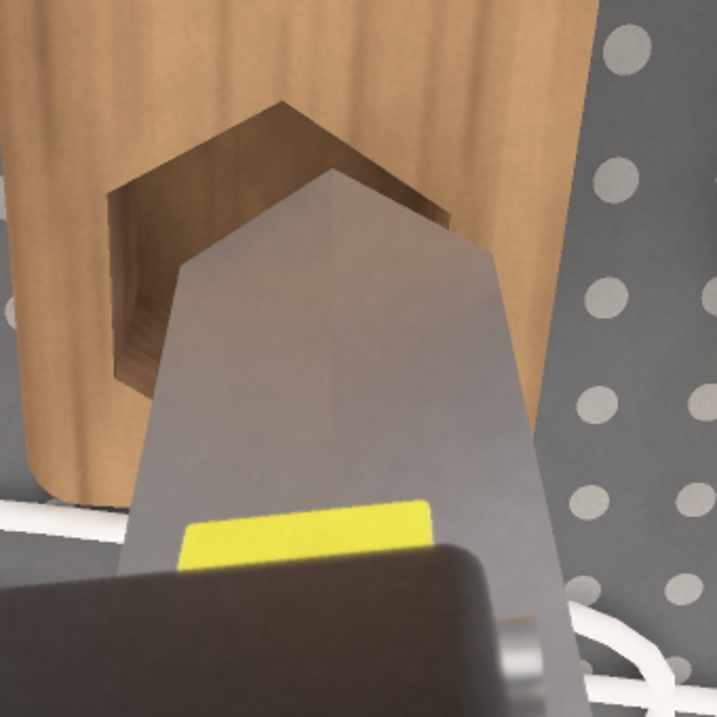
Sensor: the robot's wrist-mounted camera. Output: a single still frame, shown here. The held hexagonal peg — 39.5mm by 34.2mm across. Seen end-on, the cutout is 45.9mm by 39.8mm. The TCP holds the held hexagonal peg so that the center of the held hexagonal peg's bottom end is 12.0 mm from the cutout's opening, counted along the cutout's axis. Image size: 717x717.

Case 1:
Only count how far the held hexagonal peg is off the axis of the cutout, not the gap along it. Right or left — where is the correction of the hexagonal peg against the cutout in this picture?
Left
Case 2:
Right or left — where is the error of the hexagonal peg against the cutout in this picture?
Right
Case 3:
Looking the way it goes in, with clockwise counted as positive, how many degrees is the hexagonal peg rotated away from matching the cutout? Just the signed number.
-6
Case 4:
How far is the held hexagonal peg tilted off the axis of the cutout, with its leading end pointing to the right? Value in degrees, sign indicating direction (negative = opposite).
0
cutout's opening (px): (276, 299)
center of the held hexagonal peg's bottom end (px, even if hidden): (339, 340)
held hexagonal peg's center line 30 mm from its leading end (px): (340, 468)
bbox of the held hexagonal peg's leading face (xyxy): [194, 187, 480, 474]
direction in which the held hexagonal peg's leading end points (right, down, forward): [0.00, -0.63, 0.78]
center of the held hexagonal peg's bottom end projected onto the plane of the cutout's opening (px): (340, 298)
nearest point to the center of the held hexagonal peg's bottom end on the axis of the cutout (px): (272, 341)
